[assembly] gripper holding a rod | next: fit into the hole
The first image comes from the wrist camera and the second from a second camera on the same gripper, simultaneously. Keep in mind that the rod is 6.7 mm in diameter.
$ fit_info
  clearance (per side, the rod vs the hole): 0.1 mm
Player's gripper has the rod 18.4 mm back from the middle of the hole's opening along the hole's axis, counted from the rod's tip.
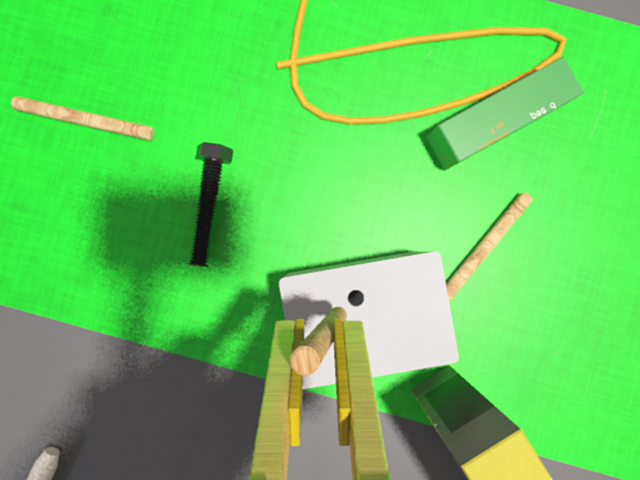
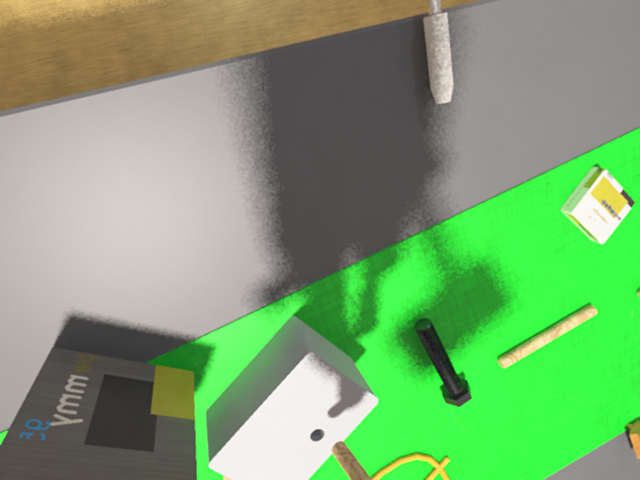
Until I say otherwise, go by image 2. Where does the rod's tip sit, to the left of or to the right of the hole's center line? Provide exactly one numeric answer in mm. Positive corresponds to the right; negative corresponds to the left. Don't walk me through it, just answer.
6

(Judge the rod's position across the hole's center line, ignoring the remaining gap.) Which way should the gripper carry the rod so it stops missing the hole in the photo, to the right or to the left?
It should carry it to the left.

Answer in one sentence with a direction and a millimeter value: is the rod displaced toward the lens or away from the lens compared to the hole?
It is displaced 7 mm toward the lens.

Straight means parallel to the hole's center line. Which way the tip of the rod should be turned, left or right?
It should be turned to the right.

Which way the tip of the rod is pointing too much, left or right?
It points too much to the left.

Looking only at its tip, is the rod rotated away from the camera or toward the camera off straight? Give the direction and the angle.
Away from the camera, 3°

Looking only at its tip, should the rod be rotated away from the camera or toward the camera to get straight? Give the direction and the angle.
Toward the camera, 3°

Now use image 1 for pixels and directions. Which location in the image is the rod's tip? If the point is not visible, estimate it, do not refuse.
x=338, y=315

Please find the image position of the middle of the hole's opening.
x=355, y=298

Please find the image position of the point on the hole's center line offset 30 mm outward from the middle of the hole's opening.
x=362, y=307

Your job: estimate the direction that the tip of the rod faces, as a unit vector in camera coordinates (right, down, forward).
[0.15, 0.02, 0.99]

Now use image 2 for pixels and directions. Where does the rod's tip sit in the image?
x=338, y=447

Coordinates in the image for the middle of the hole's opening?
x=317, y=435

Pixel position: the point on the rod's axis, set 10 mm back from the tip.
x=348, y=462

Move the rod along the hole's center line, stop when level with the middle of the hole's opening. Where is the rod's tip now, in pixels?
x=325, y=418

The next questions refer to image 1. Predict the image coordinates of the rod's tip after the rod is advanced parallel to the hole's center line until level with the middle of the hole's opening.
x=336, y=308

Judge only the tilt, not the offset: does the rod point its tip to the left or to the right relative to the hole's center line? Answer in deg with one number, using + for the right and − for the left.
9

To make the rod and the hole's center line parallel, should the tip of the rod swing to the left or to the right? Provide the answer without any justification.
left
